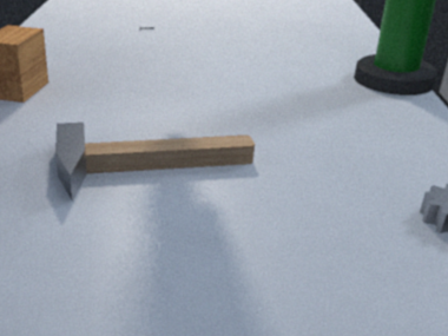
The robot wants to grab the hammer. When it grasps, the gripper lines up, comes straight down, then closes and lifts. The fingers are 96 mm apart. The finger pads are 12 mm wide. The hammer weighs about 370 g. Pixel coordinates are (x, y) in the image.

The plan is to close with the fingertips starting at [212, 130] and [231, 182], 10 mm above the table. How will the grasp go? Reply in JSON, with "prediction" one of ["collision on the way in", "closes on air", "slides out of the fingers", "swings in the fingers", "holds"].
{"prediction": "swings in the fingers"}
